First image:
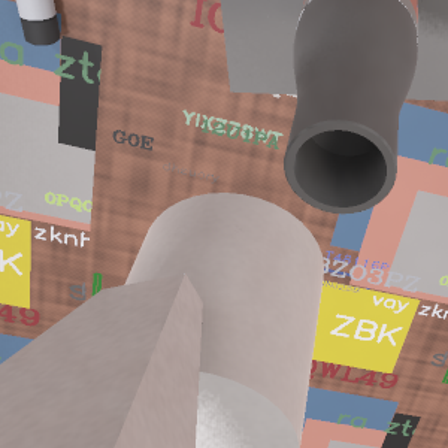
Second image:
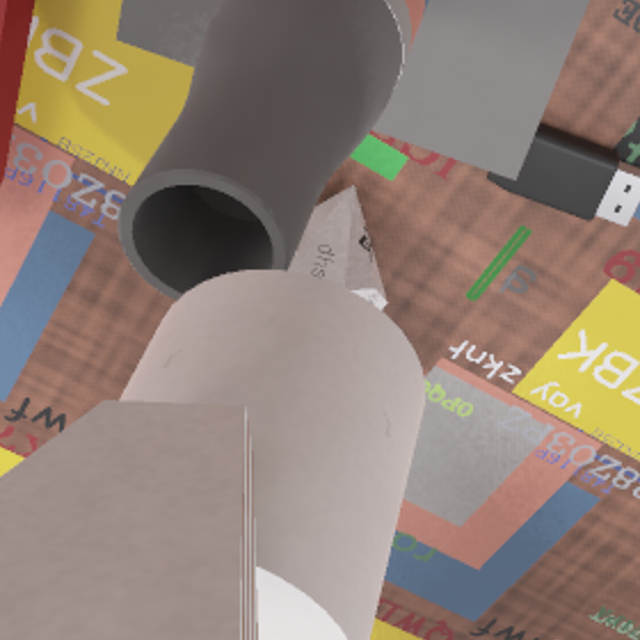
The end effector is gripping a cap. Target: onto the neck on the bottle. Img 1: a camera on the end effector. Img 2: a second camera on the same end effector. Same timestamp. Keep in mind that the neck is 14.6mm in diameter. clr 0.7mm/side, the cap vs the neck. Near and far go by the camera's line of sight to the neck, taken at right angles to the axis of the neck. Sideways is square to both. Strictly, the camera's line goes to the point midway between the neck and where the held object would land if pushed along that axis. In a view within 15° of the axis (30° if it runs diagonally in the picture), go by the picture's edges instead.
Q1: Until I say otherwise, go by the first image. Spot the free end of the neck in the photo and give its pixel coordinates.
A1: (340, 170)

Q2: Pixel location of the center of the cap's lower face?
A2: (235, 263)

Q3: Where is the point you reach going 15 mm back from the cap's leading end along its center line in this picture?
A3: (208, 360)

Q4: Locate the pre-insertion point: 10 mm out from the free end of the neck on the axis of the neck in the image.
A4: (334, 216)

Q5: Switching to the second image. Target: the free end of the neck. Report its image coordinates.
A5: (203, 244)

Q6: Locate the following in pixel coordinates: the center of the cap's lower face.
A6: (291, 376)

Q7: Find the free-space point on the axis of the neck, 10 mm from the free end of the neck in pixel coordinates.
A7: (164, 316)

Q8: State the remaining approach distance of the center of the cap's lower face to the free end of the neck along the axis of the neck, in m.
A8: 0.0154 m

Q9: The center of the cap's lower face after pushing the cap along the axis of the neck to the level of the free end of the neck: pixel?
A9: (336, 258)

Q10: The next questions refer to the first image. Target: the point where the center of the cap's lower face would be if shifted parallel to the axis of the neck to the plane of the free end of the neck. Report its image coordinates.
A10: (256, 186)

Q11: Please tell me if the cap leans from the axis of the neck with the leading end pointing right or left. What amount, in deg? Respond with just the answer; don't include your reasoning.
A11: 0°

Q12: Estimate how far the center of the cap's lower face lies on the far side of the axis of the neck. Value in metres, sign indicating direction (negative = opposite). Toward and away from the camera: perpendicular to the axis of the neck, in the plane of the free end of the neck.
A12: 0.0053

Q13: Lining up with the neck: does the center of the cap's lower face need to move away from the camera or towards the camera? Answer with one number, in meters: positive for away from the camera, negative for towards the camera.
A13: -0.0053

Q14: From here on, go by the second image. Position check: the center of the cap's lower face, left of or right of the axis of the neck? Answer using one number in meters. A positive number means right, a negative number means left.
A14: 0.0104

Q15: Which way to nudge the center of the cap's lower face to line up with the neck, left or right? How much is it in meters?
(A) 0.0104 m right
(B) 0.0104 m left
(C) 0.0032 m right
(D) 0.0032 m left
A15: B
